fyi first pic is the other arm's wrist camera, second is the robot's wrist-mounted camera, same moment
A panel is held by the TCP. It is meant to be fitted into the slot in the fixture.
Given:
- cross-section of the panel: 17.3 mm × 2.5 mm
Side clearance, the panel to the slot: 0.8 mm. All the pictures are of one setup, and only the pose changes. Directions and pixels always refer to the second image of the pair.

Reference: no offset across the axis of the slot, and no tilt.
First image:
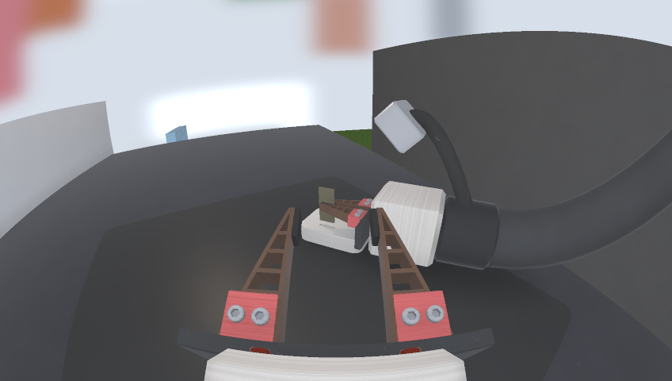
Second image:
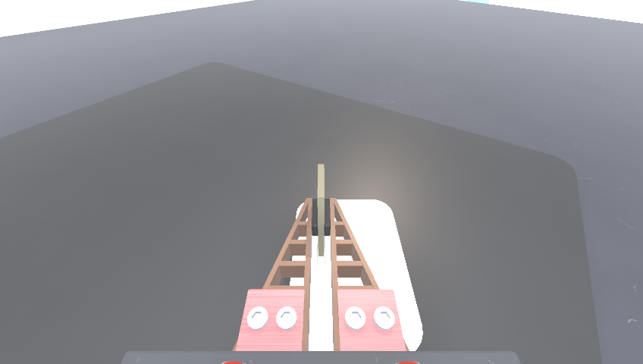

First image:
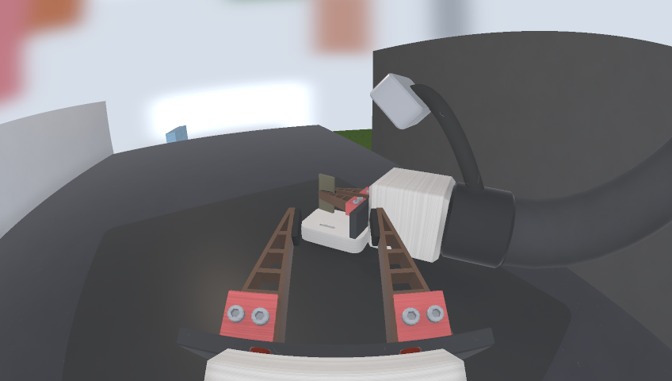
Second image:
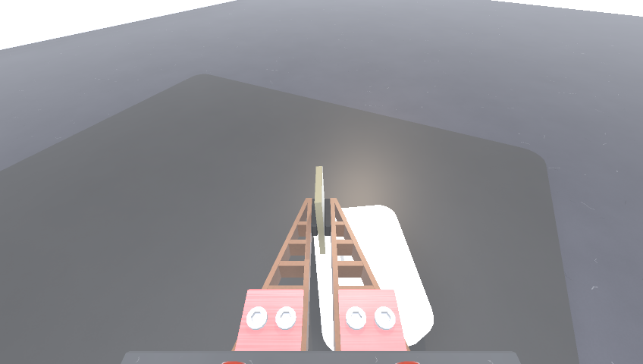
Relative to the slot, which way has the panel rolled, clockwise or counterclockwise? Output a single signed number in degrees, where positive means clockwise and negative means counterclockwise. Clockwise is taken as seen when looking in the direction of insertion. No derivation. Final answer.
7

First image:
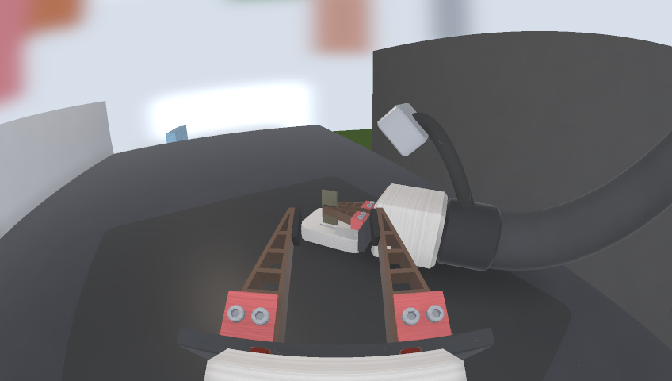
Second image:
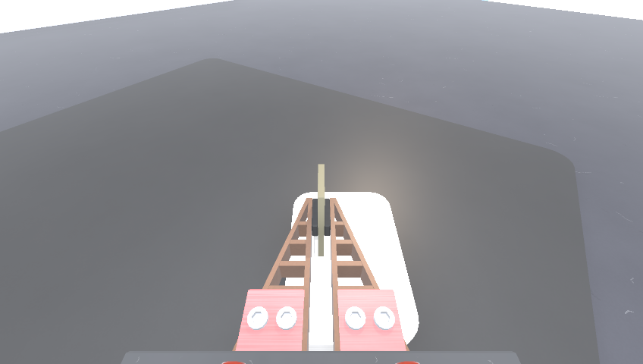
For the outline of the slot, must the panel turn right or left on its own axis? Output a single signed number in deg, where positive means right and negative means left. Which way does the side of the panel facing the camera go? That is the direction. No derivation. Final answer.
0

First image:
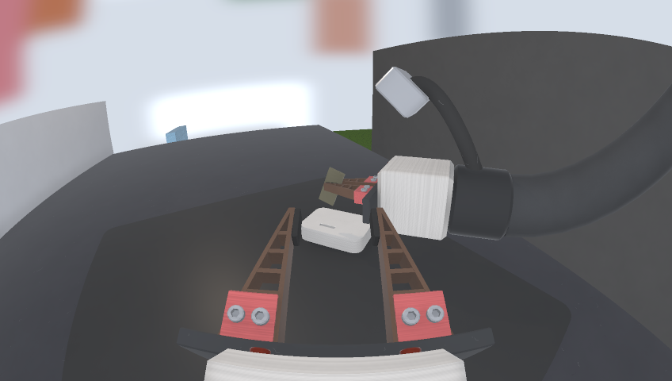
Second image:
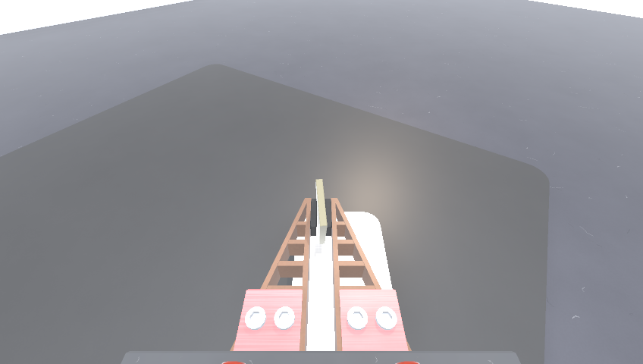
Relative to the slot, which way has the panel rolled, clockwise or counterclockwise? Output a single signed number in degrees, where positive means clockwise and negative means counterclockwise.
-5
